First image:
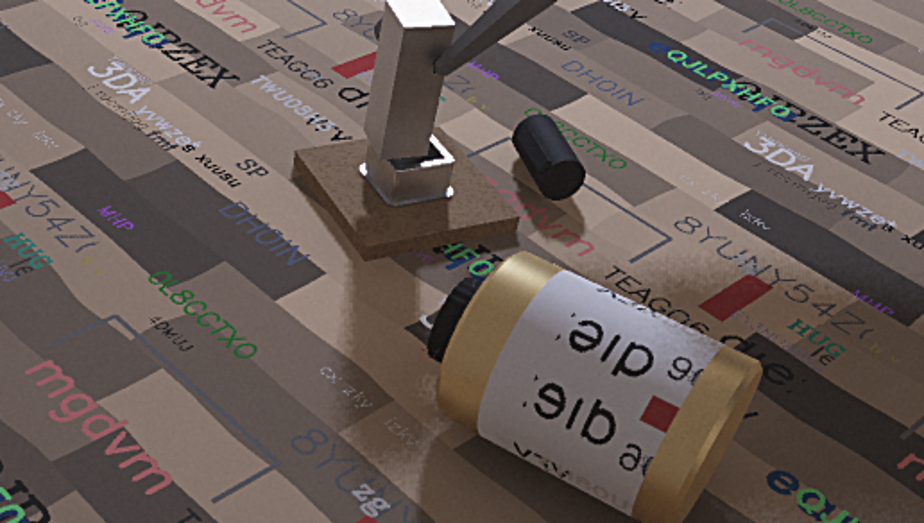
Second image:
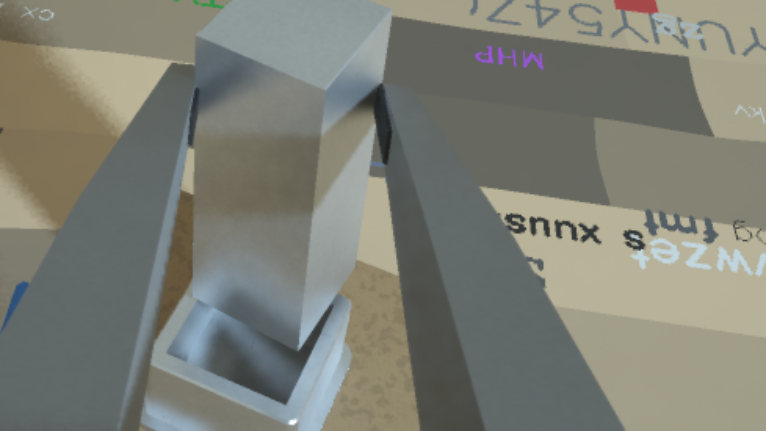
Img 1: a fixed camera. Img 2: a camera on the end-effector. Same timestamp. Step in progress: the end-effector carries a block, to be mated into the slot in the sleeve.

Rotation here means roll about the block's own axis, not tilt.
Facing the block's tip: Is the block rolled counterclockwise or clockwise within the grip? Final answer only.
Counterclockwise
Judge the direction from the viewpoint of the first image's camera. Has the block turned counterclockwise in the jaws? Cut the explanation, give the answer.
No
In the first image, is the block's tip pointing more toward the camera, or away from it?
Away
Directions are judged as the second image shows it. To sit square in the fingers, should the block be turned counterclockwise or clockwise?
Counterclockwise
